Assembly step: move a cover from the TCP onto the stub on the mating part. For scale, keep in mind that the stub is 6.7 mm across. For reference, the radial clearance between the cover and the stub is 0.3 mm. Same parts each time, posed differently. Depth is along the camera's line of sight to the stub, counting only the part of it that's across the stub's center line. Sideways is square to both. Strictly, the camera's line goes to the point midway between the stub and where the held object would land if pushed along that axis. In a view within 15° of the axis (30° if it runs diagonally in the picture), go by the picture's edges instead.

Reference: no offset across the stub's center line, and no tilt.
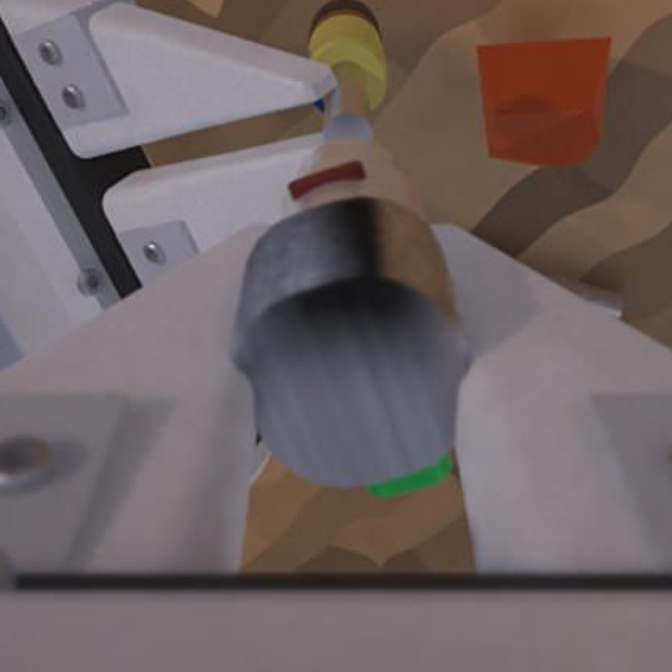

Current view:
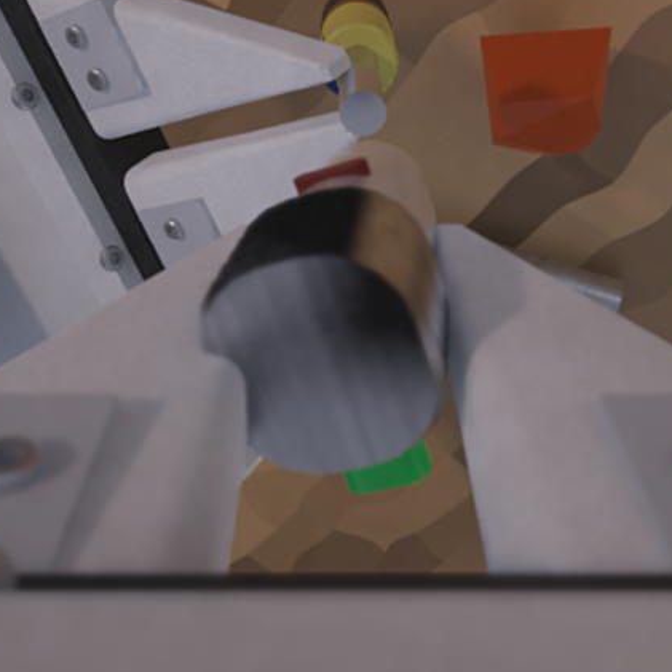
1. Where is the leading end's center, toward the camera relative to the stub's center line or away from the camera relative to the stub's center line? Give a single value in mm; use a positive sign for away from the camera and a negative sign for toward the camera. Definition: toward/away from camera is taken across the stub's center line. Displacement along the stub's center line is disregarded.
+1.4
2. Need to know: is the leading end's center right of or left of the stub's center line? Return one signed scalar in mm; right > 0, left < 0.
+0.3
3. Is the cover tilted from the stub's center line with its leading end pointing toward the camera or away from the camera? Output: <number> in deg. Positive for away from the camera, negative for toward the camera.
+3
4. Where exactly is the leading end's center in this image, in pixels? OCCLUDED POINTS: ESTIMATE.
(372, 192)
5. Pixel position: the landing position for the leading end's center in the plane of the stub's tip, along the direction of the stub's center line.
(365, 122)
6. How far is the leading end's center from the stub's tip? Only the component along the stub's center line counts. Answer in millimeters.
27.4 mm

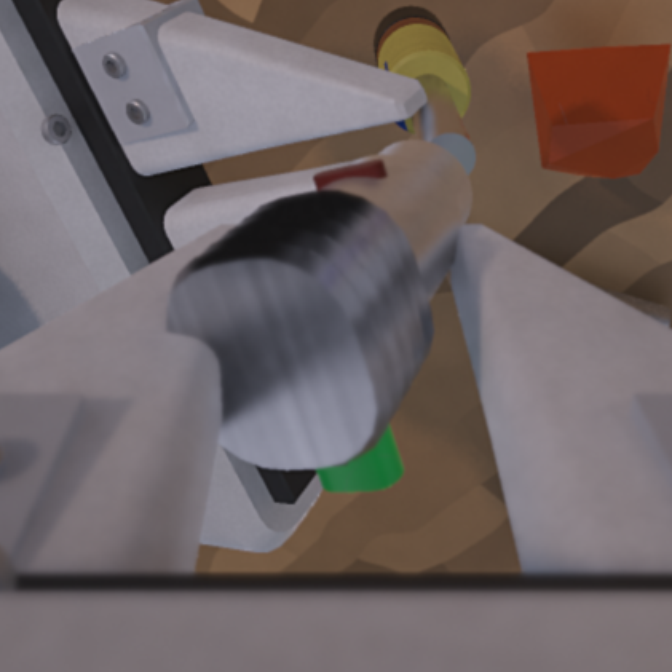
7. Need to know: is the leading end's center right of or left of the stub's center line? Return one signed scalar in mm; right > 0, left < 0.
-4.6
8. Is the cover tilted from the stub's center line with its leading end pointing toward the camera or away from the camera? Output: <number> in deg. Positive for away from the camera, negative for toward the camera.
+7
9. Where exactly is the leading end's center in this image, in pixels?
(418, 192)
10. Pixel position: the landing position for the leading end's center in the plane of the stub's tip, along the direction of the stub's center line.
(411, 160)
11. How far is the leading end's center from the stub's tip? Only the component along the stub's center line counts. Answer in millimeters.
11.0 mm

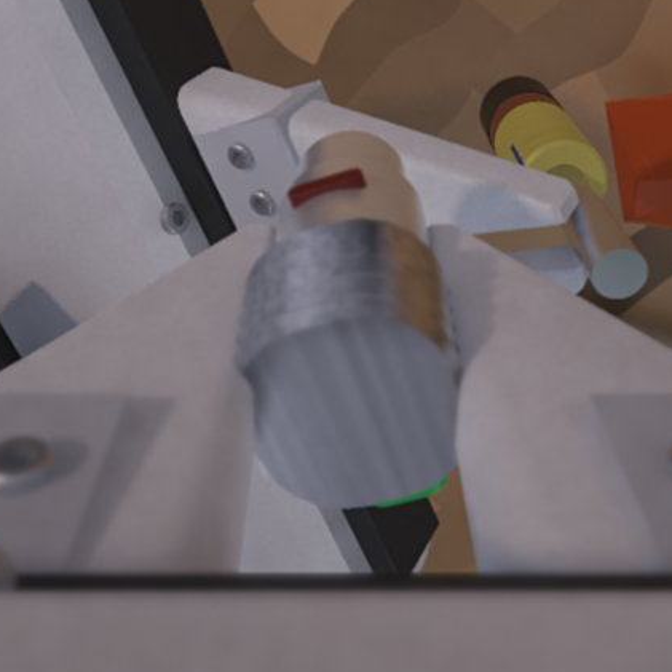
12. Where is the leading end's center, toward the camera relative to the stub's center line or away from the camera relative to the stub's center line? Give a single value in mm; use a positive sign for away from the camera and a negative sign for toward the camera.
-23.6
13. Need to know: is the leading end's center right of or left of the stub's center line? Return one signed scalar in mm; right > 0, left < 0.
-25.3
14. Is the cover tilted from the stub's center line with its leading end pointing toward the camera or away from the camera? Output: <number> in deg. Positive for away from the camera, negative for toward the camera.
-5
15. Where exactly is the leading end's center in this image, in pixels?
(350, 180)
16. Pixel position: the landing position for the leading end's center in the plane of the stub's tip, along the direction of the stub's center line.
(350, 178)
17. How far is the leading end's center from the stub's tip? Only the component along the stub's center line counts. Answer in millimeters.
0.7 mm
